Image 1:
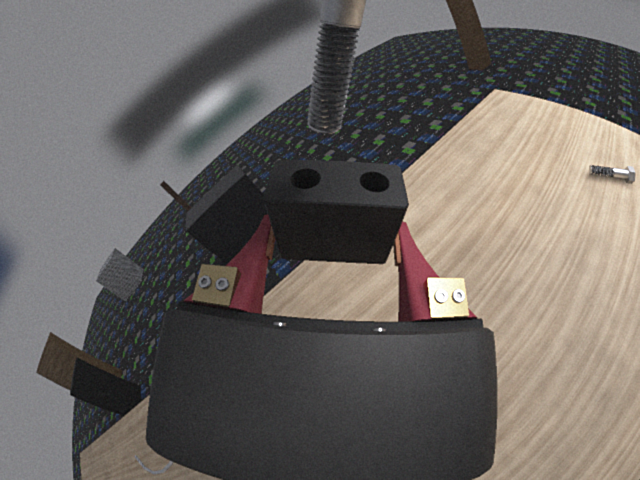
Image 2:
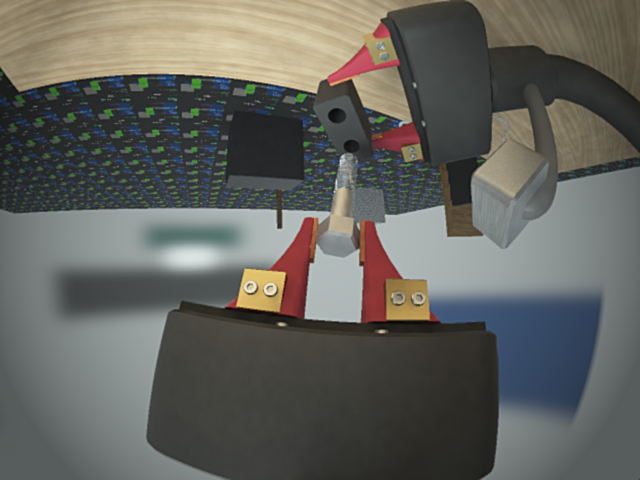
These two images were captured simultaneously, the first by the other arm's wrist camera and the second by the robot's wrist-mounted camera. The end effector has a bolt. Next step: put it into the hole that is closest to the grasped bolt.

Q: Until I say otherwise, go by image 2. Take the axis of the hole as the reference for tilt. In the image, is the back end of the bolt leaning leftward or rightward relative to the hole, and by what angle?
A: Leftward, 3°
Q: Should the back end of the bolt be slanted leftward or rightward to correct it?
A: It should be slanted rightward.
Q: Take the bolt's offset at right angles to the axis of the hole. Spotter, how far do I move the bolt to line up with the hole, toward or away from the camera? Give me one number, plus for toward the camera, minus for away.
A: -7.9 mm
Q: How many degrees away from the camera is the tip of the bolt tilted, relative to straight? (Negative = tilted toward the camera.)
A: 7°
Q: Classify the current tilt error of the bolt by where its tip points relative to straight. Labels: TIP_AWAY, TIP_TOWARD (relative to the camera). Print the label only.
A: TIP_AWAY
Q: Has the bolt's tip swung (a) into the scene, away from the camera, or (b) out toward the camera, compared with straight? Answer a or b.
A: a
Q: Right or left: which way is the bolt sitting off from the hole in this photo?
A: left
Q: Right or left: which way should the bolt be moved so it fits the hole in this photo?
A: right
